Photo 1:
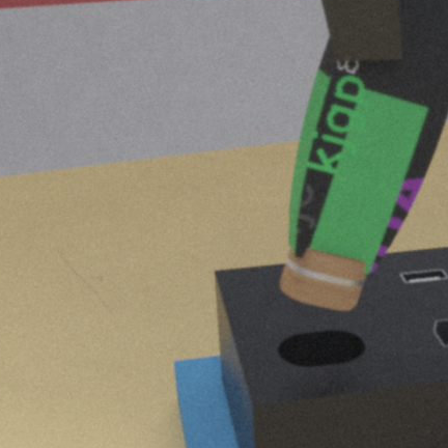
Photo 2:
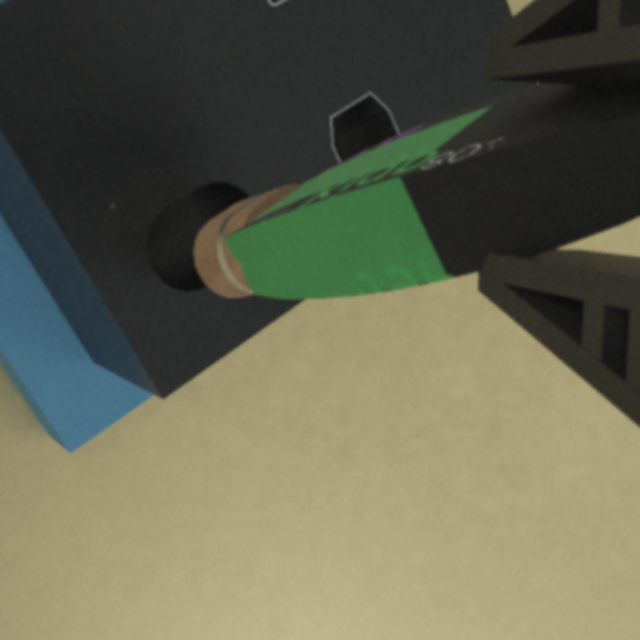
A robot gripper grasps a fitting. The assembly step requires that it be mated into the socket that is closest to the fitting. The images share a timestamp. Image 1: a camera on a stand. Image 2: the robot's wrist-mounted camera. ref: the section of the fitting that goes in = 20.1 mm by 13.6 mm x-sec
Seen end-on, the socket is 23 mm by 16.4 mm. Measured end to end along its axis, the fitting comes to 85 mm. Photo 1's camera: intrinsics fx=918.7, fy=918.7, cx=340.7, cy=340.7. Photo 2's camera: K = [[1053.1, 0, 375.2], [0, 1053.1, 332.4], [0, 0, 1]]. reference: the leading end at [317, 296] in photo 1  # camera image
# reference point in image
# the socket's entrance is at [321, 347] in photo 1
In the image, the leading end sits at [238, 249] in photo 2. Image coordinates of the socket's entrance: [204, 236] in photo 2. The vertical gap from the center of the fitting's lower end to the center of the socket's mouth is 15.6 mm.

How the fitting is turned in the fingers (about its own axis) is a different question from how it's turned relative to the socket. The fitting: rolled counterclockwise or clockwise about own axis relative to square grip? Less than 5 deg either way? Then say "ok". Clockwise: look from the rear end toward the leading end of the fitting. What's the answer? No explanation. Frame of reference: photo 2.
Counterclockwise

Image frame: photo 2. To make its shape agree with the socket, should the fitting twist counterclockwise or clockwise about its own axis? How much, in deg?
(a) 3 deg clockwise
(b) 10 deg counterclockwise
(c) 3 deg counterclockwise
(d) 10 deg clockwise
c

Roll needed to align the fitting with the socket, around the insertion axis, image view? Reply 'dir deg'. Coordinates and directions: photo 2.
ccw 3

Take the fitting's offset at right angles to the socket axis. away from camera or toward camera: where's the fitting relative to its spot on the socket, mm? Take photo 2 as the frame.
toward camera, 1 mm

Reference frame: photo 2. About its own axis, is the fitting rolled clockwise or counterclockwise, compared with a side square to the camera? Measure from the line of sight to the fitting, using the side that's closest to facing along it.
Counterclockwise

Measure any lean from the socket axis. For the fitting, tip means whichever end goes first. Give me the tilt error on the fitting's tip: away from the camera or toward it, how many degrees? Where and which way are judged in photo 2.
Toward the camera, 11°

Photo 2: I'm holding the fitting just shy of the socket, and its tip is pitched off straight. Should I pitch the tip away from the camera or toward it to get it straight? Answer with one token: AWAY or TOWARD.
AWAY
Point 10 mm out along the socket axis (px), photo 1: [321, 314]
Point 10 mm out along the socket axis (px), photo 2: [228, 240]
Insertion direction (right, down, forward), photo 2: [-0.54, -0.15, 0.83]
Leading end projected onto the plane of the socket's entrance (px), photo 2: [200, 242]
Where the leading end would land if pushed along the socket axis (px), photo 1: [317, 349]
